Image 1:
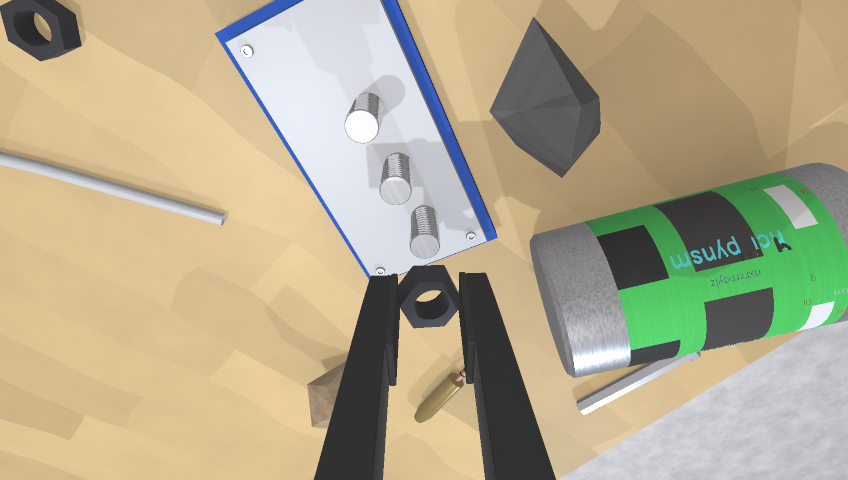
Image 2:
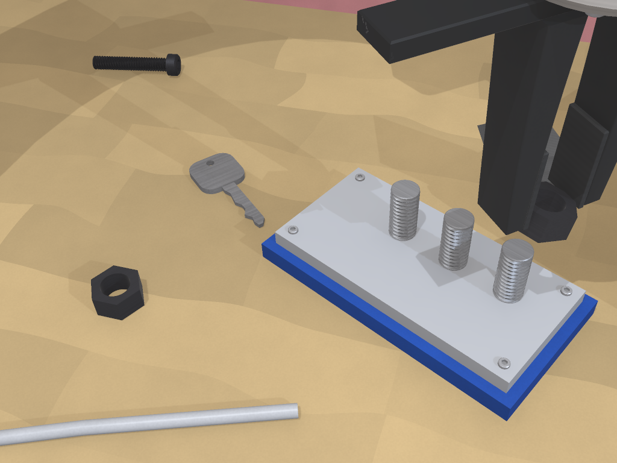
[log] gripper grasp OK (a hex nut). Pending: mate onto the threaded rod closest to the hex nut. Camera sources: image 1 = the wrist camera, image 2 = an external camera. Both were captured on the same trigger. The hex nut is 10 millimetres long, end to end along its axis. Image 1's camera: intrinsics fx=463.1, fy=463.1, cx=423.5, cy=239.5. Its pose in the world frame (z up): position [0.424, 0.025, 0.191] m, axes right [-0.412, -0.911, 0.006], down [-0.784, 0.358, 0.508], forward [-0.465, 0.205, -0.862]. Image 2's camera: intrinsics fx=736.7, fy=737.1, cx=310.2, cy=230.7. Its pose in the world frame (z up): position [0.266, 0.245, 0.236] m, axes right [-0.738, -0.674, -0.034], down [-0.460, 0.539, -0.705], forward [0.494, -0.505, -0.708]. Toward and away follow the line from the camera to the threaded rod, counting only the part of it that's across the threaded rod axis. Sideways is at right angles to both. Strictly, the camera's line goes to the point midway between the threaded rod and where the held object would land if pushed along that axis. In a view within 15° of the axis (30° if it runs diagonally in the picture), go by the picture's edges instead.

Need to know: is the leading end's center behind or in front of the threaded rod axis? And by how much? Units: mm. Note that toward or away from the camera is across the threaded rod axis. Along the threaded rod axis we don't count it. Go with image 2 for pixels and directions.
in front, 4.1 mm
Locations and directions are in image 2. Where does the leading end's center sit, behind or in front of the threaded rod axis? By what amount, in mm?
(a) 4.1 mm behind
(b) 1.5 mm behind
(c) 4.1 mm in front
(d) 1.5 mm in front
c
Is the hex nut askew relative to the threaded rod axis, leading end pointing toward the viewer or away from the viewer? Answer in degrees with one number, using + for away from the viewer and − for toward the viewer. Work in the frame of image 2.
-8
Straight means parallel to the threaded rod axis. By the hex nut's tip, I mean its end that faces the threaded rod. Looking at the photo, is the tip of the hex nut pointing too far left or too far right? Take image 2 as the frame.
It's pointing too far left.
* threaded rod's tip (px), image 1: (424, 246)
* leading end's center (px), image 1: (425, 287)
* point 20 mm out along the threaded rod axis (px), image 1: (425, 276)
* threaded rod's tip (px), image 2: (518, 249)
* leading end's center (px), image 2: (537, 223)
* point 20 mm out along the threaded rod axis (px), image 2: (527, 209)
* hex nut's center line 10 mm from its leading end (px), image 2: (547, 200)
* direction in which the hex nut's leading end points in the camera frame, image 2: [-0.15, 0.75, 0.64]
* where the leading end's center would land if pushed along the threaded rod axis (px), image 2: (527, 259)
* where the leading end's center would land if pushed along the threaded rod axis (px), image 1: (425, 259)
